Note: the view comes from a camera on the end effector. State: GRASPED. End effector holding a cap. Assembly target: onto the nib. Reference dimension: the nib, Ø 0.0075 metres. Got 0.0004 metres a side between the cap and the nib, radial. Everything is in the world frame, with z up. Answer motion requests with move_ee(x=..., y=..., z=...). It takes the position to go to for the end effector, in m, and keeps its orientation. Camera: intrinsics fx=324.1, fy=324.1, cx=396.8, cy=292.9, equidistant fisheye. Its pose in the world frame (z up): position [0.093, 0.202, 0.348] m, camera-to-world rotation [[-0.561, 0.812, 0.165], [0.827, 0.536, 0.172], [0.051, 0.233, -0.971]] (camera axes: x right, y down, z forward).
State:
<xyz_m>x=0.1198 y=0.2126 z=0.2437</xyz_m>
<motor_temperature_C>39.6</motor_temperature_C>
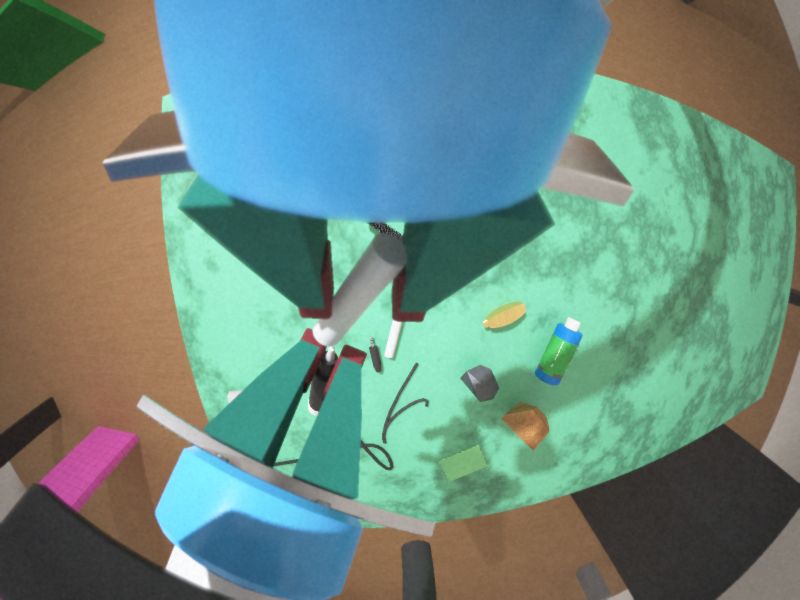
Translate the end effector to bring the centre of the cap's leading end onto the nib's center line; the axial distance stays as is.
move_ee(x=0.1197, y=0.2162, z=0.2447)
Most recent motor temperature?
39.6 C
